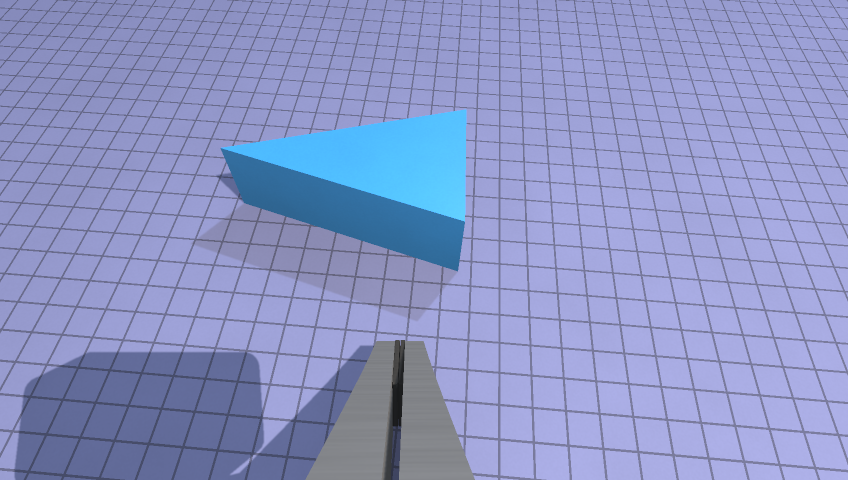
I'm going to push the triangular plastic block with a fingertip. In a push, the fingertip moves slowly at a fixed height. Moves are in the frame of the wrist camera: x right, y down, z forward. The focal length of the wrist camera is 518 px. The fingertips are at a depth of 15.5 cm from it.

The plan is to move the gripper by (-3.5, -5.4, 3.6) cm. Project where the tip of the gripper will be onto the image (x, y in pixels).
(309, 191)

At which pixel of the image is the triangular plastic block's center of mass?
(385, 185)

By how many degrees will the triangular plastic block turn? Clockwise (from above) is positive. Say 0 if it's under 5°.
18

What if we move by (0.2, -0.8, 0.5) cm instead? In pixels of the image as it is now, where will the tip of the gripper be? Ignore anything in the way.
(407, 331)
